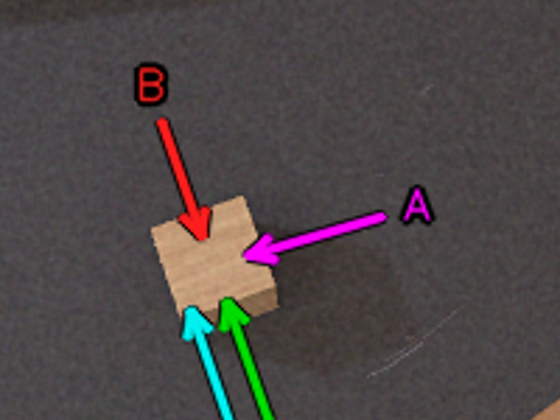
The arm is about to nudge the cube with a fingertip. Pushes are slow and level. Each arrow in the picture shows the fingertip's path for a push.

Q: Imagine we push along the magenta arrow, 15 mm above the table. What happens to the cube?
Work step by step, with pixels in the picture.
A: The push goes from (381, 216) to (249, 255).
In the picture, it goes mostly left.
The center of mass is at (215, 268).
The push's line passes through the center of mass.
Pushing left, through the center of mass, slides it with almost no turn.
Answer: It slides along with almost no turn.
